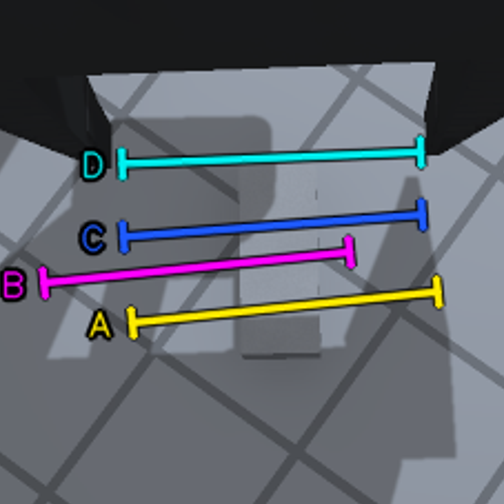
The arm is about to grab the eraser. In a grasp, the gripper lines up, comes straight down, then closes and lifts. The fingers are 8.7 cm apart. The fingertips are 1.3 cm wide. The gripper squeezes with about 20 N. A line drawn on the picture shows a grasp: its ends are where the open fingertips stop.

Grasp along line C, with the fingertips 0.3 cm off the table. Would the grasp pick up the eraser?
Yes
